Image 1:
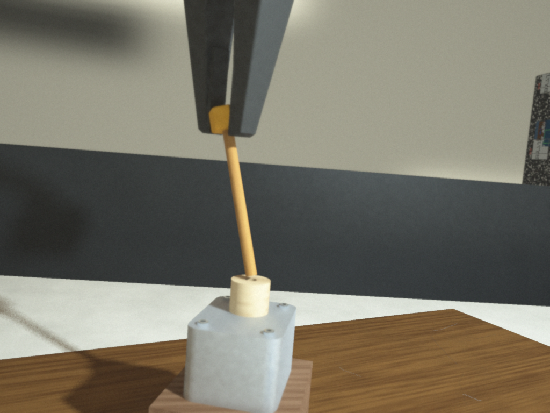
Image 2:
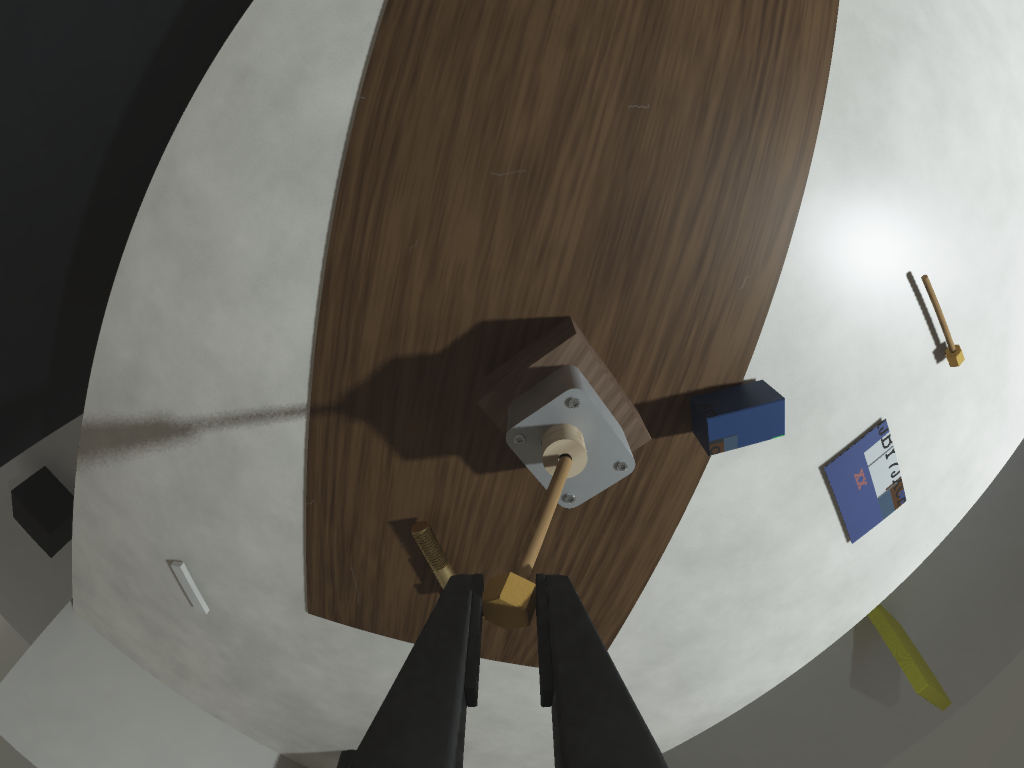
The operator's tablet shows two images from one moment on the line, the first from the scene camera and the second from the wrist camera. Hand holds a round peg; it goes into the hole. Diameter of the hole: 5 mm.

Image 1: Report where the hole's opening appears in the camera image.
(250, 279)
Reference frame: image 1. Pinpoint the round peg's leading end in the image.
(251, 275)
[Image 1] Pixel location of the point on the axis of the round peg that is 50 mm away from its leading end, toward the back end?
(232, 156)
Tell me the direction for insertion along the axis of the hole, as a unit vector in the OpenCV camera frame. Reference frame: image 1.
[-0.08, 0.99, 0.10]
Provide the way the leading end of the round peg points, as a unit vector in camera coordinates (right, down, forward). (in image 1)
[0.16, 0.99, -0.04]
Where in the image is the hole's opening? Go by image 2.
(565, 459)
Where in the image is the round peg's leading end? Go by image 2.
(565, 461)
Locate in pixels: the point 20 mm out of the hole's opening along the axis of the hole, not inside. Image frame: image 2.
(568, 489)
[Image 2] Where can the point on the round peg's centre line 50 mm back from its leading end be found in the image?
(526, 559)
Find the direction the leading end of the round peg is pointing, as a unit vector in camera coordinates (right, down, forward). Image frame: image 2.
[0.30, -0.41, 0.86]
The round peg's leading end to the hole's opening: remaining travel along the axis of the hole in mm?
2 mm
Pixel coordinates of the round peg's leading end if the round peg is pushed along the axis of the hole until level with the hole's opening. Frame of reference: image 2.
(565, 459)
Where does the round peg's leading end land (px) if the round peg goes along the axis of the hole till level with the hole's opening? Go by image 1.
(251, 279)
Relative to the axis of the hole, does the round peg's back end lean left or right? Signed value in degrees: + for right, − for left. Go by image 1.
-14
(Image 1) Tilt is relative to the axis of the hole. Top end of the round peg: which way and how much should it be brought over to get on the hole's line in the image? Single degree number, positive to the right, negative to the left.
14°
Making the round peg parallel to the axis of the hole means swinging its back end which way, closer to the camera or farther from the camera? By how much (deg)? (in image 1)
closer, 9°
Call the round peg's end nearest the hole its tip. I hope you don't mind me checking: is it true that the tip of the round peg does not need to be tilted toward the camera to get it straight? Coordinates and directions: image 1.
Yes
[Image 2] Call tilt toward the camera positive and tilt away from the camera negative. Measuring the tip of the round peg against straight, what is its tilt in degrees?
+2°
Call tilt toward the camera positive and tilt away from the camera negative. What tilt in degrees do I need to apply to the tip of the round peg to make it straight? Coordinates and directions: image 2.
-2°
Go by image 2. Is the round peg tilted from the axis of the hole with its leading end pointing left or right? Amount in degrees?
right, 16°
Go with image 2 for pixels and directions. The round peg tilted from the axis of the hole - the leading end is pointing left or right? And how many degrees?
right, 16°
